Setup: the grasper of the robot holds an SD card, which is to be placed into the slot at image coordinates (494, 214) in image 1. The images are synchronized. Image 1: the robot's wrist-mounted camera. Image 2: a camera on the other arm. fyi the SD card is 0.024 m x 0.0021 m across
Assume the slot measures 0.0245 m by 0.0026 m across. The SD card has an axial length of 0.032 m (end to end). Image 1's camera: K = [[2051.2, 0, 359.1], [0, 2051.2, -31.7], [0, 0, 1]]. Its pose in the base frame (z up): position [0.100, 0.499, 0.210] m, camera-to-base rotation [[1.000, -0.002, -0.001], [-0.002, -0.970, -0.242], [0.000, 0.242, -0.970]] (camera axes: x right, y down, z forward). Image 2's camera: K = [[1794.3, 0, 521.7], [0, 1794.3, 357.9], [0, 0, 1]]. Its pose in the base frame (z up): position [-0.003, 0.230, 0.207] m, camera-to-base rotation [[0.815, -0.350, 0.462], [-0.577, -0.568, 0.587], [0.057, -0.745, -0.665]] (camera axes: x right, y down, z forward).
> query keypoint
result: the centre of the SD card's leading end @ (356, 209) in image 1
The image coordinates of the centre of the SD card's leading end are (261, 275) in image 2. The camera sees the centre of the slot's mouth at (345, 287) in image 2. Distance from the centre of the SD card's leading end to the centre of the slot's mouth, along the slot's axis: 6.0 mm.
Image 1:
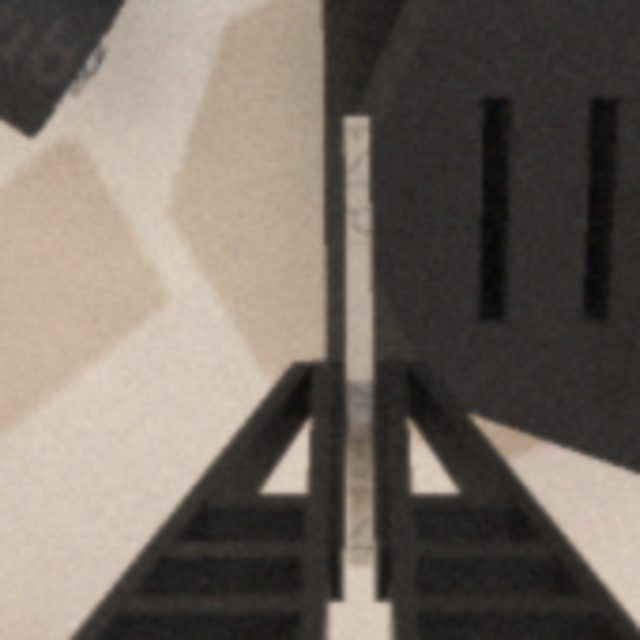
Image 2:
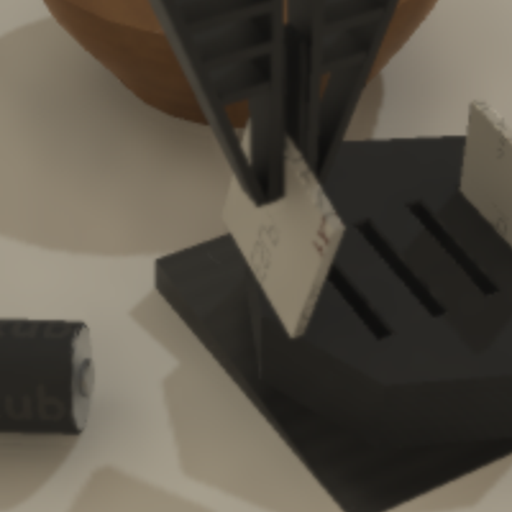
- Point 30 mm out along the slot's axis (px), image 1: (516, 374)
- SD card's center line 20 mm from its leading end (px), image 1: (358, 368)
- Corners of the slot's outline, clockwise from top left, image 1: (483, 100), (510, 100), (505, 323), (479, 323)
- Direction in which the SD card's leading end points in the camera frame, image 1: [-0.01, -0.61, 0.79]
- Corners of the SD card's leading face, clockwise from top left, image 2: (221, 216), (232, 212), (303, 334), (291, 338)
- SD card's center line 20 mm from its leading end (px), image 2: (284, 207)
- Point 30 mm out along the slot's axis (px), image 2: (354, 147)
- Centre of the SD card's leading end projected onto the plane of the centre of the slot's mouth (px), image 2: (261, 301)
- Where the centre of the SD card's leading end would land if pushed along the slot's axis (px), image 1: (356, 181)
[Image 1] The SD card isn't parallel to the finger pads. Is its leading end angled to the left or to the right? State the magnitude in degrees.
1 deg left
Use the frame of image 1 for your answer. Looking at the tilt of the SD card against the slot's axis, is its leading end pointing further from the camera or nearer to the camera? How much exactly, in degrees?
17 deg nearer
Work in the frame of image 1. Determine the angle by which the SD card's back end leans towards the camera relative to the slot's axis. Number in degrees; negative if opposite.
-17
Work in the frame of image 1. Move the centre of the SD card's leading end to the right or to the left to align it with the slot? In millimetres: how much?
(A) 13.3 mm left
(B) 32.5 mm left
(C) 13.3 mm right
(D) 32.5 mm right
C
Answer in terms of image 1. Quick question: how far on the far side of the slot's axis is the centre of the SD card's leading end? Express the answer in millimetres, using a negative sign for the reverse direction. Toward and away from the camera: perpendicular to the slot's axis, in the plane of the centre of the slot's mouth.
-4.6
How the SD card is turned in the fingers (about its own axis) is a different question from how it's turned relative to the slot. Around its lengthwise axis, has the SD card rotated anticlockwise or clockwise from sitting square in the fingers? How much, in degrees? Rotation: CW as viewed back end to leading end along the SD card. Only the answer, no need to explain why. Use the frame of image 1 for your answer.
0 deg
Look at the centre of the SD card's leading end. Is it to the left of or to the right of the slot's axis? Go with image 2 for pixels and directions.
Left
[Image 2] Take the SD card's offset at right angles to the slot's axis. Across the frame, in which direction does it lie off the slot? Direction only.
left
